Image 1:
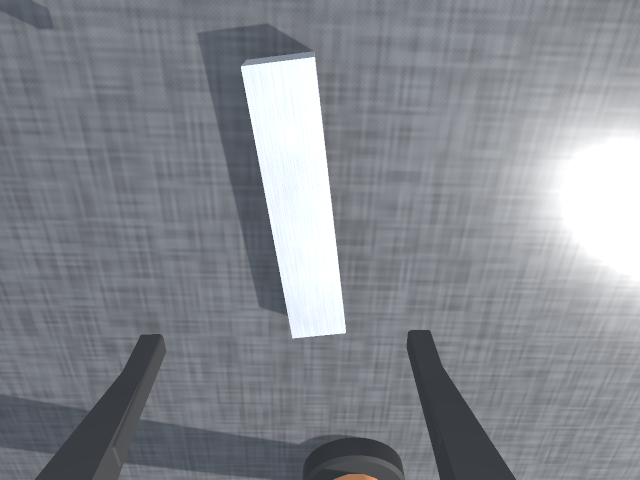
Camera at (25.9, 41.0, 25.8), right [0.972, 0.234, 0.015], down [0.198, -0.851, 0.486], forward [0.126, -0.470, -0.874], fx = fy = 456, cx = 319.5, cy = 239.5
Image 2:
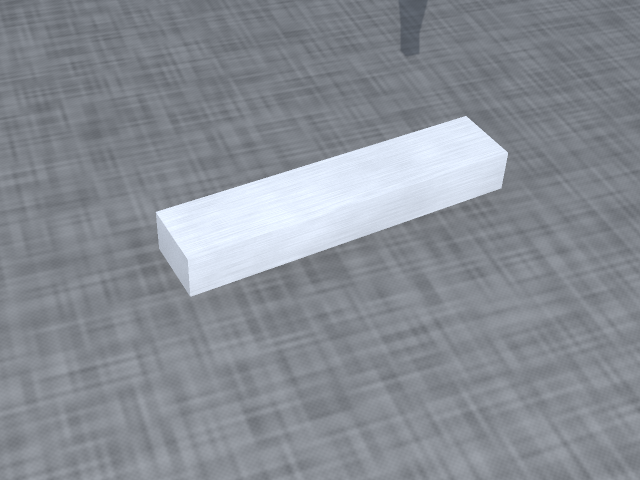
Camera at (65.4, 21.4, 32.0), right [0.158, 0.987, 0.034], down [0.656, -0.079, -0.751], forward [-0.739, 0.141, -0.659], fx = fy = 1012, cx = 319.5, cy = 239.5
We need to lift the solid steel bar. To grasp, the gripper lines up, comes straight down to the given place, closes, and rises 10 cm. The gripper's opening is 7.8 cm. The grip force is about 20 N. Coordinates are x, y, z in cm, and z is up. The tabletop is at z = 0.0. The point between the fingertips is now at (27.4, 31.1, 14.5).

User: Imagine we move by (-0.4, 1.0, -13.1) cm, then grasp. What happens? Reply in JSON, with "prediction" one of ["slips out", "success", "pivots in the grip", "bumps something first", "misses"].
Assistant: {"prediction": "pivots in the grip"}

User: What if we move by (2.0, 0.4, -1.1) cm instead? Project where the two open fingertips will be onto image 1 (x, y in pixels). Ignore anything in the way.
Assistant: (234, 323) and (460, 319)

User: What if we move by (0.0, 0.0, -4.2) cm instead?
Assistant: (194, 271) and (388, 268)

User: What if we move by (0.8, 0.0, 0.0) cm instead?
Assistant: (191, 347) and (430, 343)

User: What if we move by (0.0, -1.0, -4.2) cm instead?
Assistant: (192, 291) and (380, 288)

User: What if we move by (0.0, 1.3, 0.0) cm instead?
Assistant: (168, 310) and (420, 306)

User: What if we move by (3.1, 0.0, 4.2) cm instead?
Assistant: (242, 478) and (552, 472)

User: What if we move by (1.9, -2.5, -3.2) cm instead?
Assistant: (230, 343) and (417, 340)

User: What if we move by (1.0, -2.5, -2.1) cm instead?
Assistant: (202, 357) and (401, 354)
